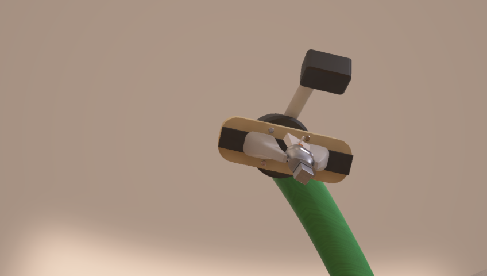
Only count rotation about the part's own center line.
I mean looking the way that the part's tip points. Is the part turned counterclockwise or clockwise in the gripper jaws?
Counterclockwise
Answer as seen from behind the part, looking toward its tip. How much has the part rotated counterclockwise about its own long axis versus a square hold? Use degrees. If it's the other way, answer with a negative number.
18.6
